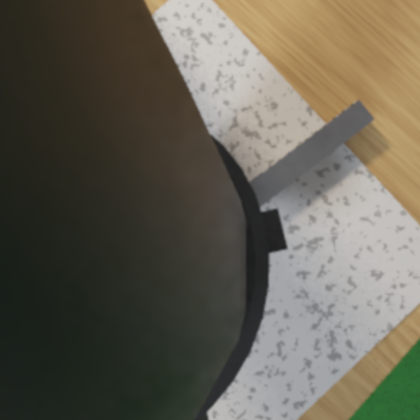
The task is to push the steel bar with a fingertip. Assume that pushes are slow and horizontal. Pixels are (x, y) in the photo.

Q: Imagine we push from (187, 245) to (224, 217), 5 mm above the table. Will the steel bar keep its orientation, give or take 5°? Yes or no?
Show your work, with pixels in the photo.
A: In the photo, it goes mostly right.
The center of mass is at (293, 164).
The push's line passes through the center of mass.
Pushing right, through the center of mass, slides it with almost no turn.
Answer: Yes
